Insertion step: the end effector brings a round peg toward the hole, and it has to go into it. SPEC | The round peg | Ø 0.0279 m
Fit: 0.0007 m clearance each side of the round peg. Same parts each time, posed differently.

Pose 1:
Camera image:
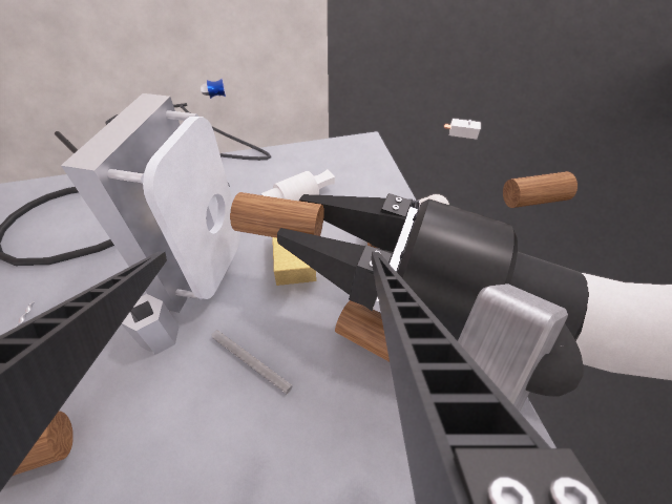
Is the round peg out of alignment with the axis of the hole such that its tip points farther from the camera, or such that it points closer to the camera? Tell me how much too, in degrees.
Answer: 0°

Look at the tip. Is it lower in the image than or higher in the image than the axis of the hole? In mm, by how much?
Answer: Higher, 4.1 mm

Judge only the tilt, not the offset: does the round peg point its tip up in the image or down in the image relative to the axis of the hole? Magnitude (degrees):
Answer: 0°

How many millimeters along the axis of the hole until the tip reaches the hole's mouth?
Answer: 19.2 mm

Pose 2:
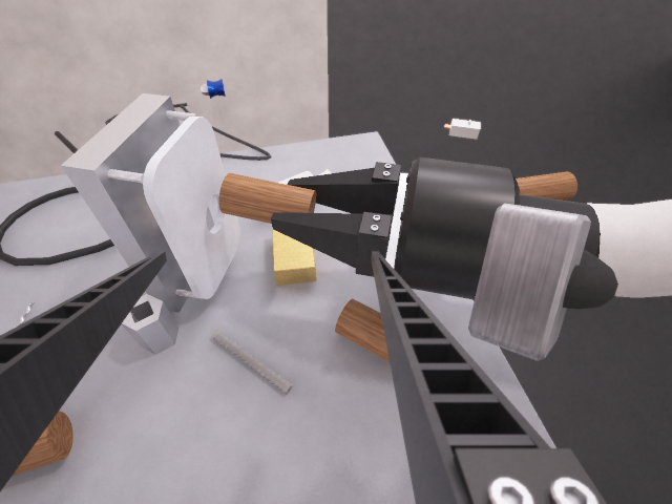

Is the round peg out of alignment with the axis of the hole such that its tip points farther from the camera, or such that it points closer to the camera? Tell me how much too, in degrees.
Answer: Closer, 5°

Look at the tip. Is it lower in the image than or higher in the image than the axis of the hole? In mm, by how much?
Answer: Higher, 15.5 mm

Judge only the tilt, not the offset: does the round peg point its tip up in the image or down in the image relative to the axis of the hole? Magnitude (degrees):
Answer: Up, 3°

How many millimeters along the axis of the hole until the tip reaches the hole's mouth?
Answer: 14.1 mm

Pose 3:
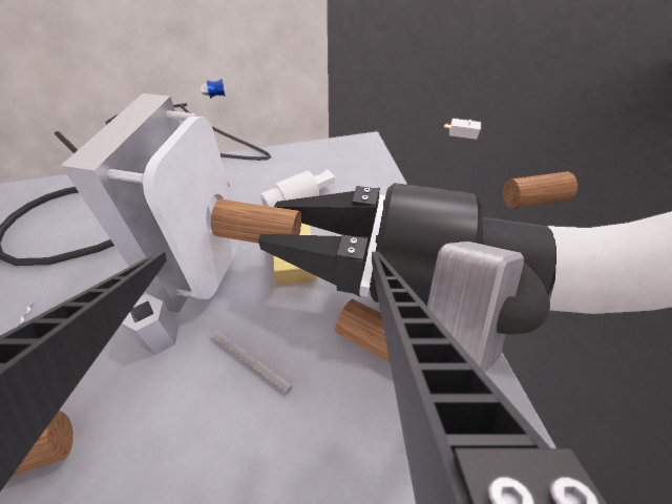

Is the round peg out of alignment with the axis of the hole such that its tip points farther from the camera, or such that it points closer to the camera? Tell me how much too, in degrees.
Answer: Closer, 2°

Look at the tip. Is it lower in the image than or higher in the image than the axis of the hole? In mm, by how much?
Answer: Lower, 2.5 mm

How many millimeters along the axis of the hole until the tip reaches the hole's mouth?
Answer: 1.7 mm

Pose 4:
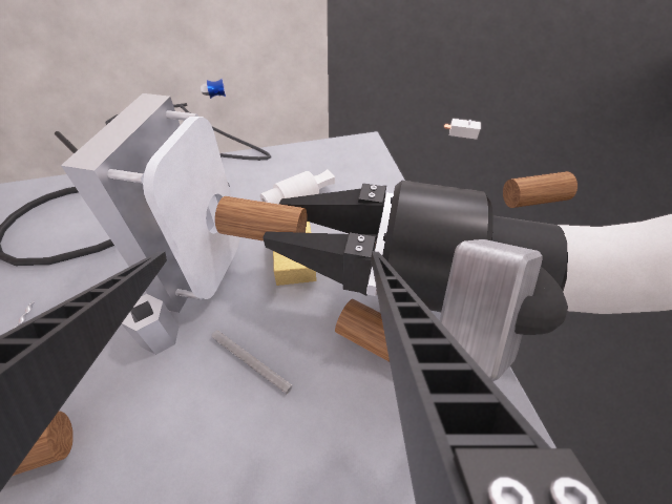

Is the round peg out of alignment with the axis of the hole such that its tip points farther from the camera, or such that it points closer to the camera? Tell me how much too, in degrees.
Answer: 0°

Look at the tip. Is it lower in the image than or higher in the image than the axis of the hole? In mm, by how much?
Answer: 0.0 mm

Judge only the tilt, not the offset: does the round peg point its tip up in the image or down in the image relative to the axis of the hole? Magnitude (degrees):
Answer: 0°

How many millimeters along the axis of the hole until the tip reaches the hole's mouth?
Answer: 6.2 mm

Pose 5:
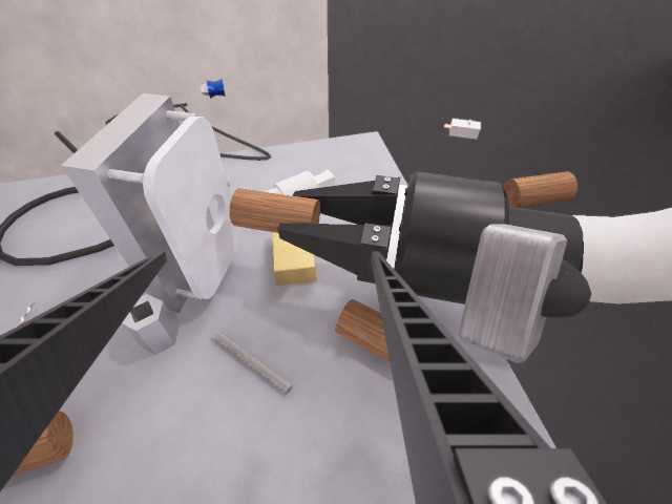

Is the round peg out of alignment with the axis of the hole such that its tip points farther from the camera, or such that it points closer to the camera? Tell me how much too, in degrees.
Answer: 0°

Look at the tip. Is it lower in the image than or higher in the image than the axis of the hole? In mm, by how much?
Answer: Higher, 7.3 mm

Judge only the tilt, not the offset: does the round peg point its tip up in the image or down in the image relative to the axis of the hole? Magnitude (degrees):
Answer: 0°

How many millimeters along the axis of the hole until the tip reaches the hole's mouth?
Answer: 14.6 mm

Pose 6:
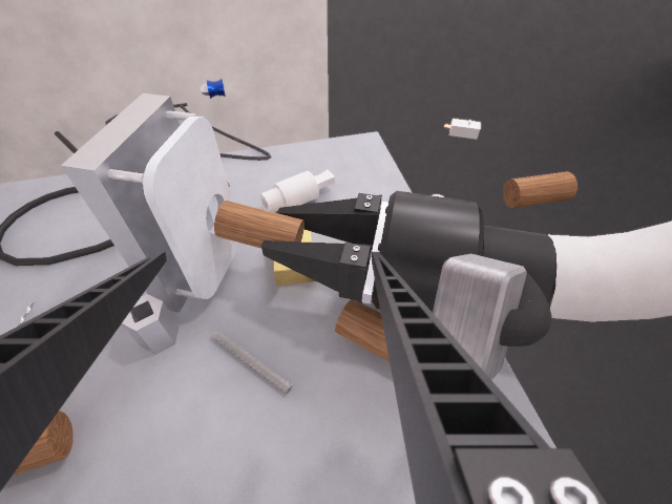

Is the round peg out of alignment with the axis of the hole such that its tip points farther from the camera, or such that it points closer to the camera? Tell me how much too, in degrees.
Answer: Closer, 4°

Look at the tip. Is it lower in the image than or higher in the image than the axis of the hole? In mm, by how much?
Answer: Lower, 2.8 mm

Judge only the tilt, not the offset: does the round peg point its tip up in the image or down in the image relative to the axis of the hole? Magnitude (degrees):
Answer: Up, 5°

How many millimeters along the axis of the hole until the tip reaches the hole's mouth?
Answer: 4.0 mm

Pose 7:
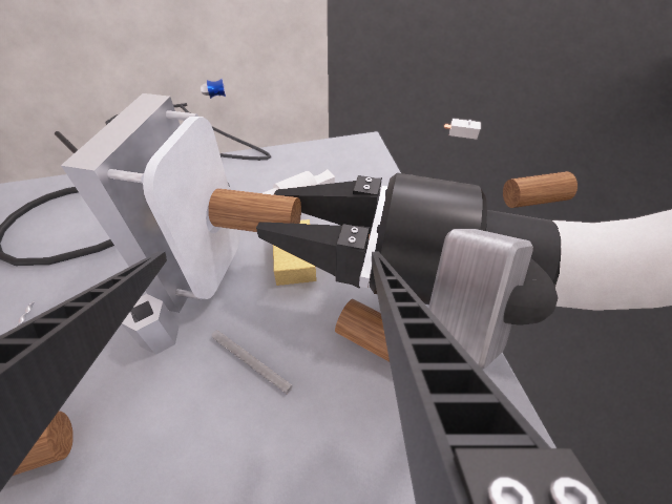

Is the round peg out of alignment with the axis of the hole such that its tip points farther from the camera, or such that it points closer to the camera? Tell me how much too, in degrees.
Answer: 0°

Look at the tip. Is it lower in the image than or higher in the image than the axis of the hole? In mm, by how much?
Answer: Higher, 4.6 mm

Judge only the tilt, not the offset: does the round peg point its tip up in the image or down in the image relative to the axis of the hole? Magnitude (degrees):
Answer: Down, 2°

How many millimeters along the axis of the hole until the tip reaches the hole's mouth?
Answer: 1.5 mm

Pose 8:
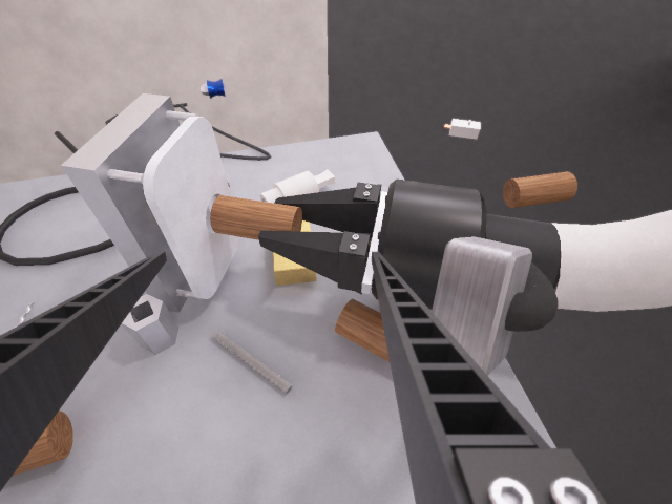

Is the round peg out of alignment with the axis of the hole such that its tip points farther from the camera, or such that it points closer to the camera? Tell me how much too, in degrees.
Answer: 0°

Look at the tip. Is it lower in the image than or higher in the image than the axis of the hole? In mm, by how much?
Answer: Higher, 0.1 mm

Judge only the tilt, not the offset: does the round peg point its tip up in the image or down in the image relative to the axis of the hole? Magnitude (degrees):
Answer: 0°

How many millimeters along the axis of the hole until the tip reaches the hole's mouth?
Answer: 2.6 mm
